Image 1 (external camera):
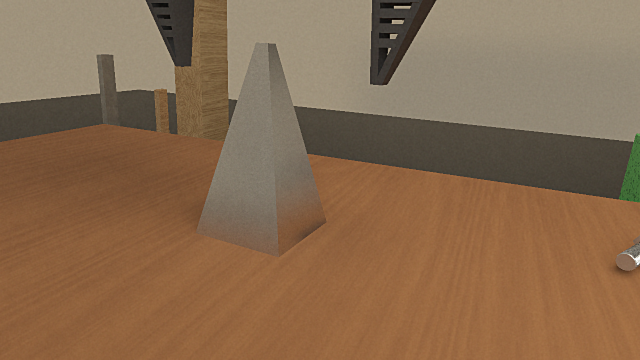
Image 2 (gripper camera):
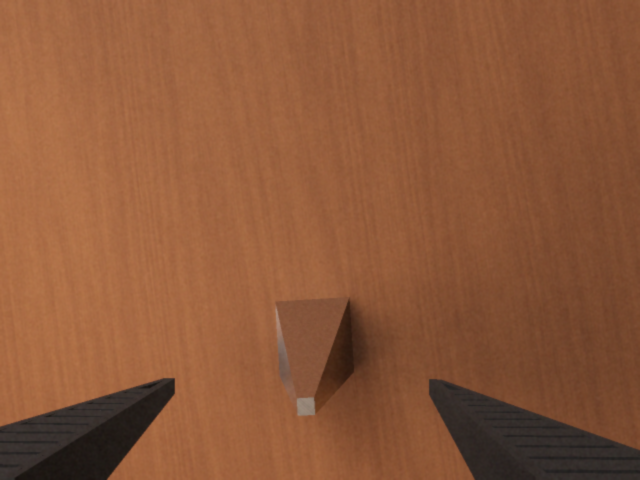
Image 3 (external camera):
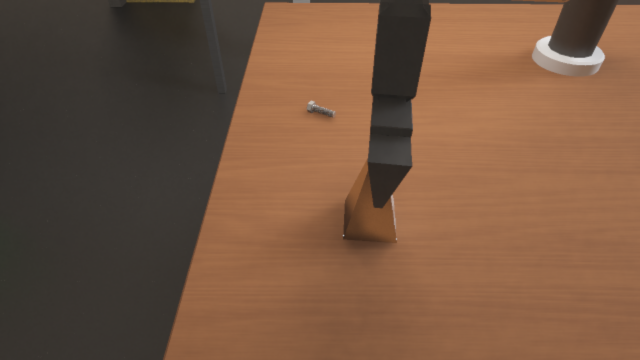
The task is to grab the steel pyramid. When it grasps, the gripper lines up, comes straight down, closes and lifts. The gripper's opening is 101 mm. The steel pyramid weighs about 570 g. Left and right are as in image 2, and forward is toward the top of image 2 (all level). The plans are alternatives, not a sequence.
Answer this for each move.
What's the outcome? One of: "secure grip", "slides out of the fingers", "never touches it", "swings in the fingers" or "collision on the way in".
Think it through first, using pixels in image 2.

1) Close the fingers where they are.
Open fingertips: [175, 385] and [429, 387]
Their height above the table: 75 mm
Way in: clear.
The fingers overlap it by 13 mm from their tips.
Width at the pads: 12 mm
Once gripped, the pads press on it about 15° from head-on.
Weight: about 570 g
Center of mass: [312, 349], 2 mm horizontally from the middle of where it's gripped
The pads can hold that.
Answer: secure grip

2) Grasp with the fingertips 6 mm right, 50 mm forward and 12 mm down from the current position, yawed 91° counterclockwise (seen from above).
Open fingertips: [313, 143] and [318, 376]
Their height above the table: 63 mm
Way in: a finger hits the steel pyramid at [315, 413].
Answer: collision on the way in

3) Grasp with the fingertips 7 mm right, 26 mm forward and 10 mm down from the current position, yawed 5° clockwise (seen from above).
Open fingertips: [202, 304] and [436, 327]
Their height above the table: 65 mm
Way in: clear.
Between the pads: nothing. They close 15 mm to the side of it.
Answer: never touches it

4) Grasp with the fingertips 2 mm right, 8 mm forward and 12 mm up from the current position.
Open fingertips: [165, 378] and [445, 379]
Their height above the table: 87 mm
Way in: clear.
Between the pads: nothing. They close 3 mm to the side of it.
Answer: never touches it
